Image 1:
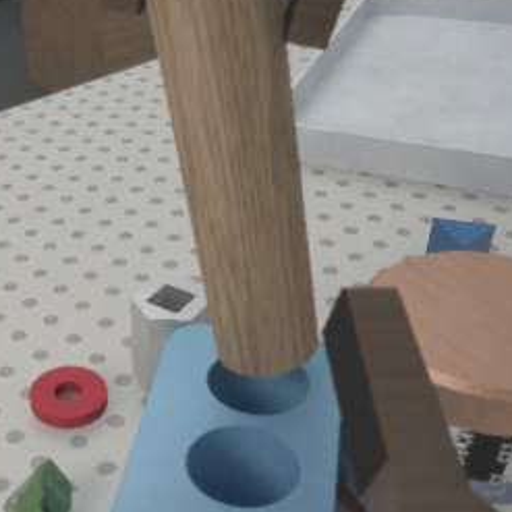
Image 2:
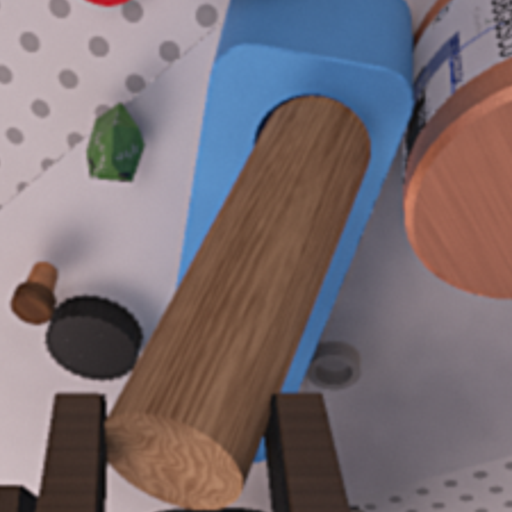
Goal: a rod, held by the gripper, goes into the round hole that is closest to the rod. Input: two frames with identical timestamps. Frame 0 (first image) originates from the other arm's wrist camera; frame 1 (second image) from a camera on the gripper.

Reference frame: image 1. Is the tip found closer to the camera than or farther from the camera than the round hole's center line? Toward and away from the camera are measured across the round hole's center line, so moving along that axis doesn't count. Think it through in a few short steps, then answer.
Image 1: tip at (266, 343), round hole at (257, 380)
Image 2: tip at (315, 149), round hole at (307, 145)
Let g be the gap along the axis, d the offset away from image 1's camera, and s the offset to the right in image 1
s ≈ 1.5 mm
In image 1 it looks 10.8 mm out along the axis: 0.76 g + 0.65 d = 10.8
In image 2 it looks 0.9 mm out along the axis: 0.54 g - 0.83 d + 0.09 s = 0.9
Solving: g = 9.6 mm, d = 5.3 mm
Answer: farther
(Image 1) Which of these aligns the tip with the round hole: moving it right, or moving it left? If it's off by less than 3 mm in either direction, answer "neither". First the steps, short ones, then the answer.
Tip at (266, 343), round hole at (257, 380)
Gap along the axis ≈ 9.7 mm
Pushed straight in, it lands at (264, 369)
Its miss has a component of 5.2 px right
Scale that way ≈ 3.54 px/mm
Offset = 5.2 / 3.54 = 1.5 mm
Answer: neither
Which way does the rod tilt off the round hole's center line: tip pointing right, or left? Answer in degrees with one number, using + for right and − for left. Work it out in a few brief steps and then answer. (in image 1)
Tip at (266, 343)
50 mm back along its center line: (242, 189)
If it were straight, that would be at (283, 187)
The difference has a component of 40.3 px left
At about 4.09 px/mm, that's 40.3 / 4.09 = 9.9 mm
Its tail end leans asin(9.9 / 50) = 11° that way, so its tip points right
Answer: 11
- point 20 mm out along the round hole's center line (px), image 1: (263, 325)
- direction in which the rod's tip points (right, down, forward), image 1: [0.27, 0.78, 0.57]
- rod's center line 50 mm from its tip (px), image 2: (257, 273)
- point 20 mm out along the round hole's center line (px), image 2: (302, 191)
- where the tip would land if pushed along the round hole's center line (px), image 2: (317, 128)
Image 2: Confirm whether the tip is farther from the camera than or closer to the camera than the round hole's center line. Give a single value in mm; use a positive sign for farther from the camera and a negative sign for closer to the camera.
-5.2
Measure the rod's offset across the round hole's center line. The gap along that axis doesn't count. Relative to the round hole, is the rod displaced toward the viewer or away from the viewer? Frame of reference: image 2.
Toward the viewer
